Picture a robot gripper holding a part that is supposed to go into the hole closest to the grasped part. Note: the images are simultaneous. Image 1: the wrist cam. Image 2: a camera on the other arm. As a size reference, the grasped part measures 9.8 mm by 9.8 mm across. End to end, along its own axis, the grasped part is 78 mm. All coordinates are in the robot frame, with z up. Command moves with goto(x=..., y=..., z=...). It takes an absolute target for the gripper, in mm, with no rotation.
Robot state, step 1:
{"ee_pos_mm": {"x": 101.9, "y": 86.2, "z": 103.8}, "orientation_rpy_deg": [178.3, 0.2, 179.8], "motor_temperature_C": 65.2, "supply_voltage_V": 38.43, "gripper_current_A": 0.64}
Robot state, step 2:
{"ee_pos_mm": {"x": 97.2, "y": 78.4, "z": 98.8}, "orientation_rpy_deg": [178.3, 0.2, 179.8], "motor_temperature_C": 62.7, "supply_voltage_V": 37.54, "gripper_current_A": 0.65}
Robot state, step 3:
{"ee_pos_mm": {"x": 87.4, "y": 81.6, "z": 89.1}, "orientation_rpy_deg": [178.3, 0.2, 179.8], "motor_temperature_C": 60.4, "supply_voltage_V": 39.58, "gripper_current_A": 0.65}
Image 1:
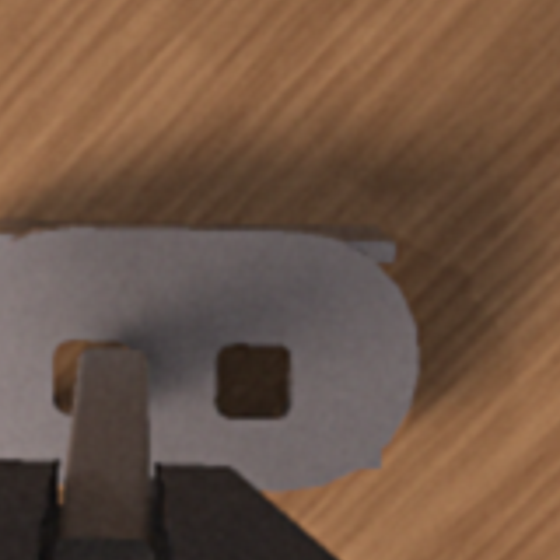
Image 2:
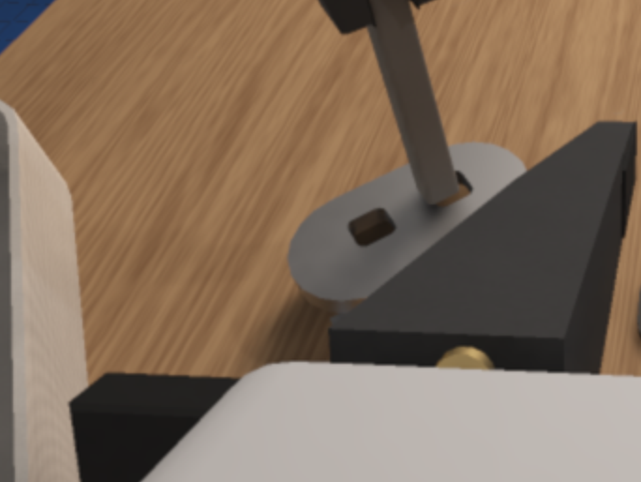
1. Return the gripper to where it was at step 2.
goto(x=97.2, y=78.4, z=98.8)
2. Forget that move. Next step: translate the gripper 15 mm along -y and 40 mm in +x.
goto(x=127.4, y=66.6, z=89.1)
